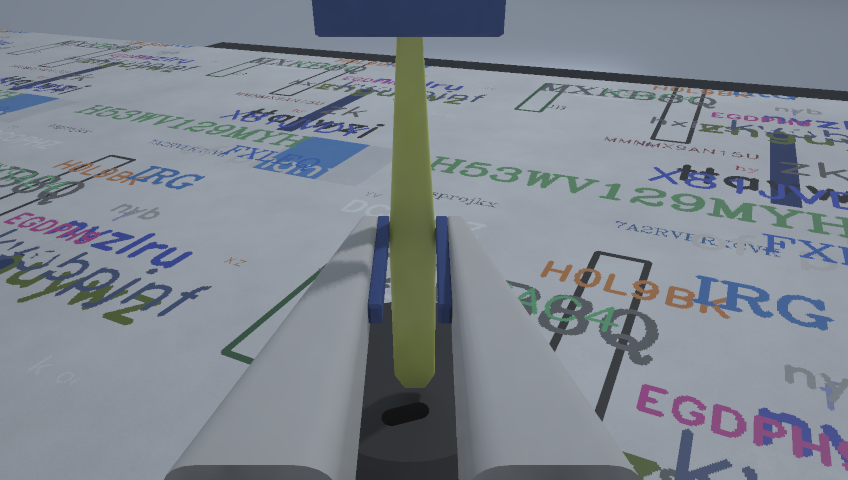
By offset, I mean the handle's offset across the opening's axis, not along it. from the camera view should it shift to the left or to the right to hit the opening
to the left
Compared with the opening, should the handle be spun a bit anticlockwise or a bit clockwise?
anticlockwise
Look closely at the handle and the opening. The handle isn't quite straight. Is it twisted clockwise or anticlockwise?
clockwise
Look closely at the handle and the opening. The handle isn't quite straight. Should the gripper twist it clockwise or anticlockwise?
anticlockwise
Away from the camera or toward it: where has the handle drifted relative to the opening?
Away from it
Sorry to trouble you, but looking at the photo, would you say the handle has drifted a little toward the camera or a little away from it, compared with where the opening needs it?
away
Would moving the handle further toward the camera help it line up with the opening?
Yes
